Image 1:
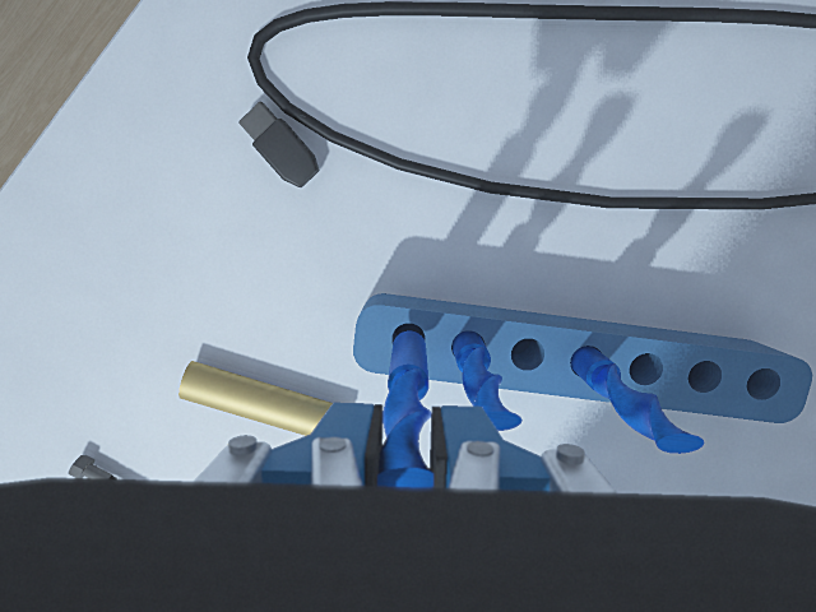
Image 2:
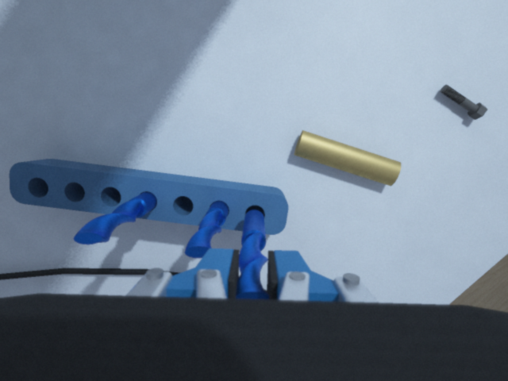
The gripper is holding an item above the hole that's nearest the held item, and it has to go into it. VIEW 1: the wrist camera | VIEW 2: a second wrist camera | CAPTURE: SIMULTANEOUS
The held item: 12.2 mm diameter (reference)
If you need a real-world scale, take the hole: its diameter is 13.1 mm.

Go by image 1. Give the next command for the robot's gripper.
It's lined up and straight, so push it straight in.
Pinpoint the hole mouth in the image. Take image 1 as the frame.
[408, 339]
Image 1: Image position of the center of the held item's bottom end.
[409, 346]
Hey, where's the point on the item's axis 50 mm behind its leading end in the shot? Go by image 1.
[408, 396]
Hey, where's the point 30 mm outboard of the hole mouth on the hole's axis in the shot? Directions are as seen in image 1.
[407, 362]
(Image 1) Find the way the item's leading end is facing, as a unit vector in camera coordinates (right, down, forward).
[0.01, -0.20, 0.98]
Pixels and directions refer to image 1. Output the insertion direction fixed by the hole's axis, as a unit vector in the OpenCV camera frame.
[0.01, -0.19, 0.98]
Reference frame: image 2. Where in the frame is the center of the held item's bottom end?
[254, 218]
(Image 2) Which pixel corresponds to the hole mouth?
[254, 214]
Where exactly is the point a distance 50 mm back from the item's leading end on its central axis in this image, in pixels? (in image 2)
[253, 248]
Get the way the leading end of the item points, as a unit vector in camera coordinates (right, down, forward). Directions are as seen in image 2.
[0.01, -0.18, 0.98]
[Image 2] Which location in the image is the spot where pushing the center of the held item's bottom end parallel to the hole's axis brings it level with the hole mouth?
[254, 214]
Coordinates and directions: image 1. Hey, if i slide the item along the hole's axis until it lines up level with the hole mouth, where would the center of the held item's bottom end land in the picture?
[409, 339]
